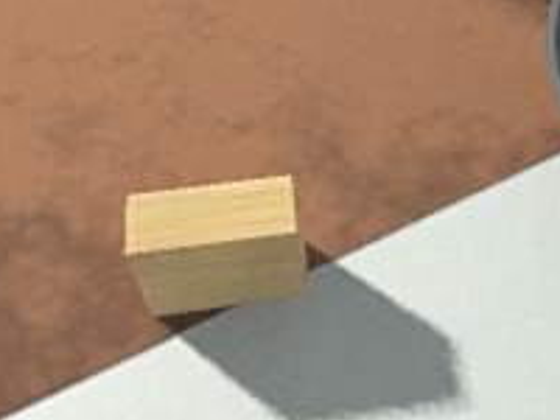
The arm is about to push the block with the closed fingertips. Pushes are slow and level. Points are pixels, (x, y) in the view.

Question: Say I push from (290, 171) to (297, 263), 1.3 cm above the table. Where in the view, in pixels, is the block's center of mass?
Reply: (221, 246)

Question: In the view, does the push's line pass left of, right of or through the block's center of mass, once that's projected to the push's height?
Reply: Right of it

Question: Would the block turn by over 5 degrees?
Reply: Yes
